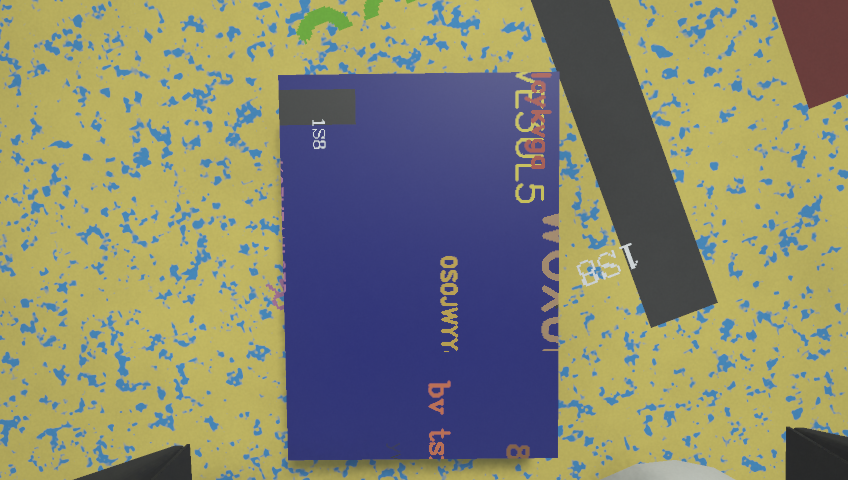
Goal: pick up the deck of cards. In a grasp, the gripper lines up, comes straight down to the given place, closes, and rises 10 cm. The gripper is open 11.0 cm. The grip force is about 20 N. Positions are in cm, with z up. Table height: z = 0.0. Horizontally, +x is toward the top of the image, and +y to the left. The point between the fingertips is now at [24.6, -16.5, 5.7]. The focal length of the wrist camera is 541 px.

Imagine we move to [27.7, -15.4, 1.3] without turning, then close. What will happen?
It's held firmly, and lifts cleanly.
